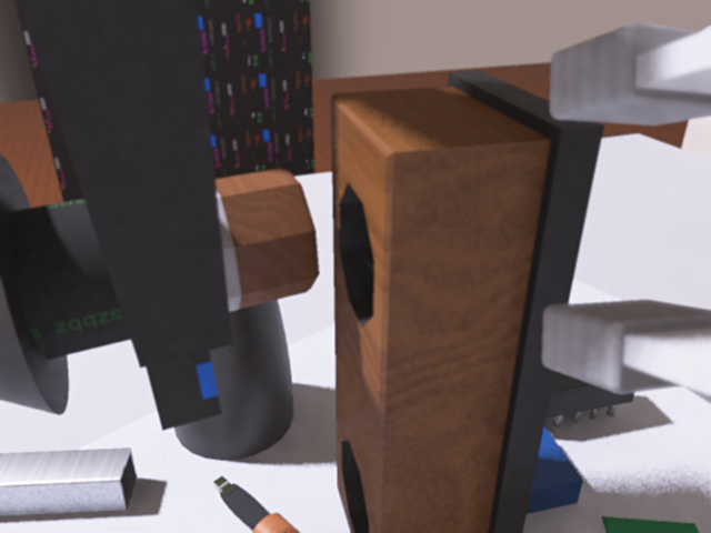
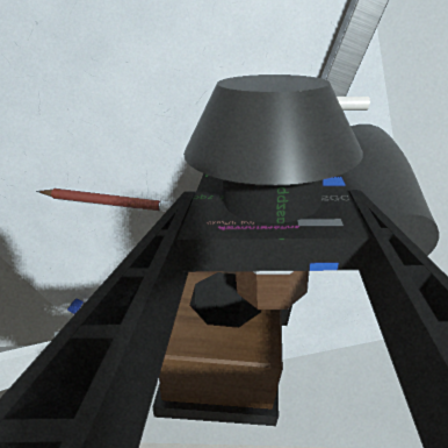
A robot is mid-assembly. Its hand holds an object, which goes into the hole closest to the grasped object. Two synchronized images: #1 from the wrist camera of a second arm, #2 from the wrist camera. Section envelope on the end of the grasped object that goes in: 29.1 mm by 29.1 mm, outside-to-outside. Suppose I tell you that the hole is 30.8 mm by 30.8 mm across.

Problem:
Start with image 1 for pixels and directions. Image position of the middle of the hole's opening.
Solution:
(355, 256)
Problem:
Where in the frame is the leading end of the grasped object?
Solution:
(300, 230)
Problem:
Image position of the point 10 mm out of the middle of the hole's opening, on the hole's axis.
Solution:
(311, 261)
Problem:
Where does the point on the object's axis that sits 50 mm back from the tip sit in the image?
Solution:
(86, 274)
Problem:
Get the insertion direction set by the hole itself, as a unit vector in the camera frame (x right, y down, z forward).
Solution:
[0.97, -0.12, 0.22]
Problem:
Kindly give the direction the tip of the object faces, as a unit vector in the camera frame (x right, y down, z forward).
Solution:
[0.93, -0.22, 0.31]
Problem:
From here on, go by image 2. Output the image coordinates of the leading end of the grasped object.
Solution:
(272, 285)
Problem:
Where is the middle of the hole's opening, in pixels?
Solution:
(227, 297)
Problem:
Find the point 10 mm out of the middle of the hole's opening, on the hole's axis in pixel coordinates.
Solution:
(228, 281)
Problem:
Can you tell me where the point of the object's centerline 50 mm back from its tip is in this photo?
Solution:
(272, 177)
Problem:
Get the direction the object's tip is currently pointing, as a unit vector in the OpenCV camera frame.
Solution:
[0.00, 0.85, 0.53]
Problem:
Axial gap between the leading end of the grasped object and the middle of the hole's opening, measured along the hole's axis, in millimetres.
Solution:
9 mm
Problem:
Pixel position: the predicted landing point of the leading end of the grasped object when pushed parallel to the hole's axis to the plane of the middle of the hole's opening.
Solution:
(269, 300)
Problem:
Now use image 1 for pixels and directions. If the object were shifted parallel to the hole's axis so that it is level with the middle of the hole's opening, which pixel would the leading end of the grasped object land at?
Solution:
(336, 226)
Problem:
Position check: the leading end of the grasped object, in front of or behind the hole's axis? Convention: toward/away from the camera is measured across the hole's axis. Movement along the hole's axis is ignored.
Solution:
behind
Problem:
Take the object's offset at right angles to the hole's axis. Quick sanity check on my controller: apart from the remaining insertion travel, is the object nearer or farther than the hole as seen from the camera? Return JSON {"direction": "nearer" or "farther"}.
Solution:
{"direction": "farther"}
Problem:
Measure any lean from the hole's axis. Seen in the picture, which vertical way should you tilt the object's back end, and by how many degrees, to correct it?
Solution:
Up, 6°
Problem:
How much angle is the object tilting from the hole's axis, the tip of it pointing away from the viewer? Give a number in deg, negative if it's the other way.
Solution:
6
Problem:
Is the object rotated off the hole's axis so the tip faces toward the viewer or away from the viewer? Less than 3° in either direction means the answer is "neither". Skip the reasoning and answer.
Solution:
away
